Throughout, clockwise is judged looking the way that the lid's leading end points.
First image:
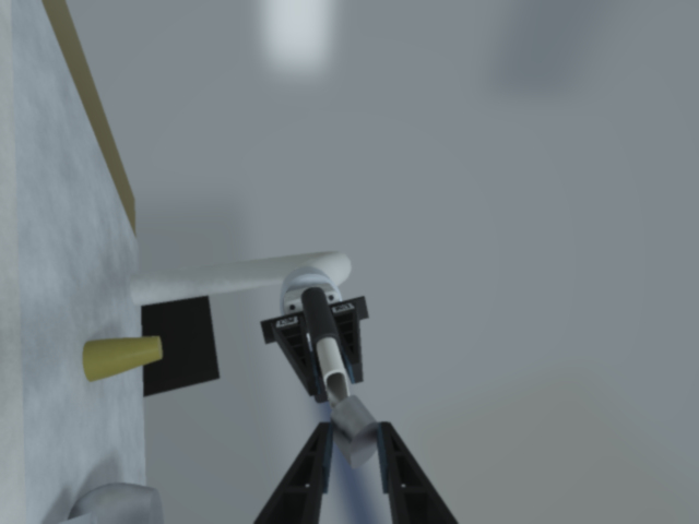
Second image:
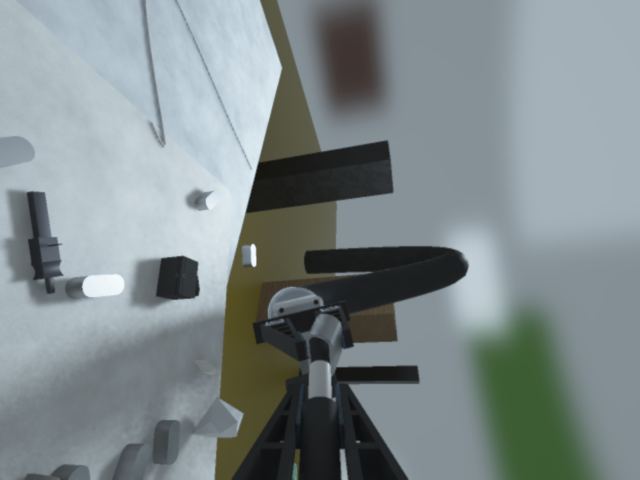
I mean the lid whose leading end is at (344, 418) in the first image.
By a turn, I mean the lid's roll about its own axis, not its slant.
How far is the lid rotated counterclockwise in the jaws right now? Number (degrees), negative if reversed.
1
